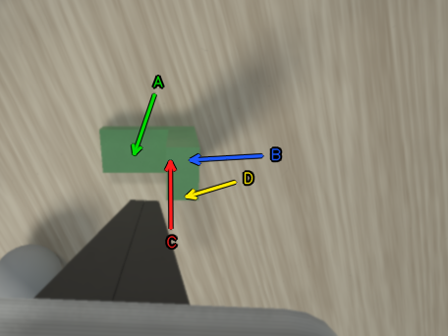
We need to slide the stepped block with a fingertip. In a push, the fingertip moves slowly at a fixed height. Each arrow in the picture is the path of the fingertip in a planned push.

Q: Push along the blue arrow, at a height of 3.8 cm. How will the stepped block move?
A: It slides along with almost no turn.
